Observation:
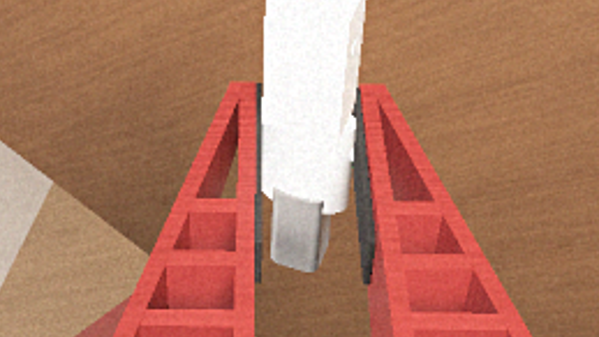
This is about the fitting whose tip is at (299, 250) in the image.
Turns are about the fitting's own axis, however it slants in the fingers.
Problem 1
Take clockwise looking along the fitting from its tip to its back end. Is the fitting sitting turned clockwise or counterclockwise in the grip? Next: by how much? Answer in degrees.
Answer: 20° counterclockwise
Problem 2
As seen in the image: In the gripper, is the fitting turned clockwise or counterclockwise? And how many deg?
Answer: 20° clockwise
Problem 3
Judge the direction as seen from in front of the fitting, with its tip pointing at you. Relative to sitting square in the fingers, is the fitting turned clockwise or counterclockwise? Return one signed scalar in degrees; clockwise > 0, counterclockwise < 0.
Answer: -20
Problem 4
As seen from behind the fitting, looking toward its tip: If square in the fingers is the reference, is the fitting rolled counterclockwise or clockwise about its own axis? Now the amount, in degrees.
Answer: 20° clockwise
